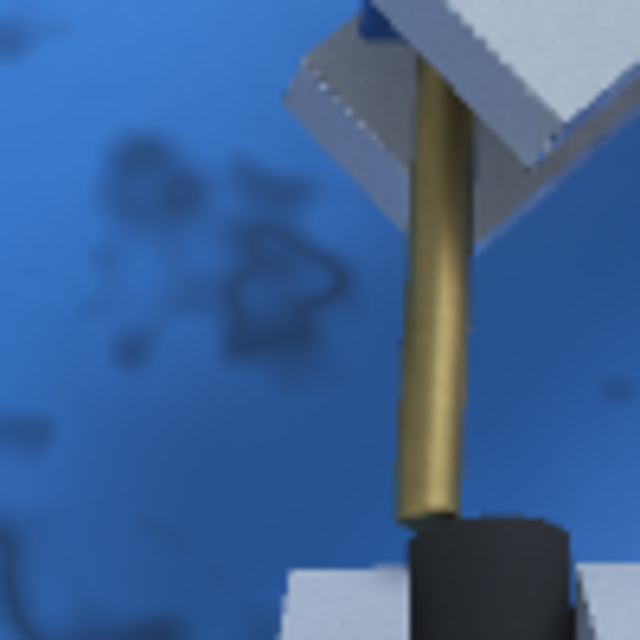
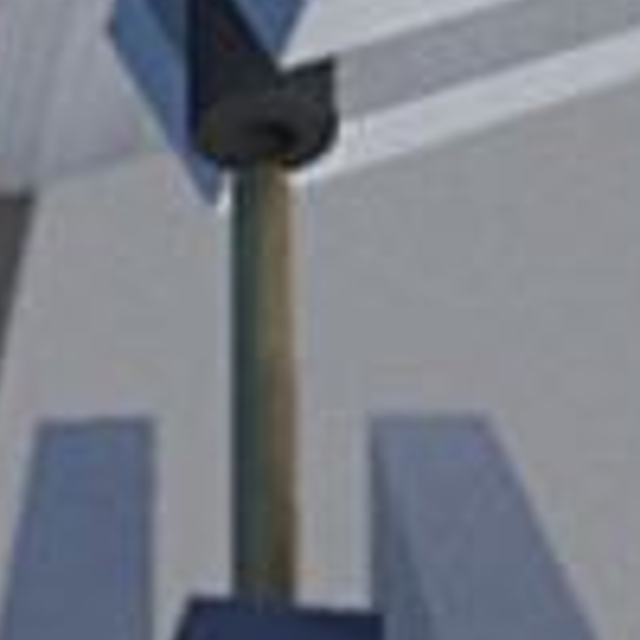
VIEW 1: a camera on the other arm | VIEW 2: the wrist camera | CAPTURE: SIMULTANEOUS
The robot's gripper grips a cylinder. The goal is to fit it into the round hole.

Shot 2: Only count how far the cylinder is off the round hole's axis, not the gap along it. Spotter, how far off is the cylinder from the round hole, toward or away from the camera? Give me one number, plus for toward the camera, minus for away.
-4.2 mm
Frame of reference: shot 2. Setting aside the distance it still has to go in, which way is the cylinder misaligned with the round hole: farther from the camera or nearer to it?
Farther
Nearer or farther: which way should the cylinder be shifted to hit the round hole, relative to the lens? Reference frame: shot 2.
Nearer
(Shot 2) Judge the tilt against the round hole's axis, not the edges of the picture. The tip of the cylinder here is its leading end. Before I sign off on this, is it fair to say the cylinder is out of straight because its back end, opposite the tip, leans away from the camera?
No
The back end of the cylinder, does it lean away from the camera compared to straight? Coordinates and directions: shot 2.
No
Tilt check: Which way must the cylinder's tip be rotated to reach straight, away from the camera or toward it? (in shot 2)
The tip must be rotated 6° toward the camera.
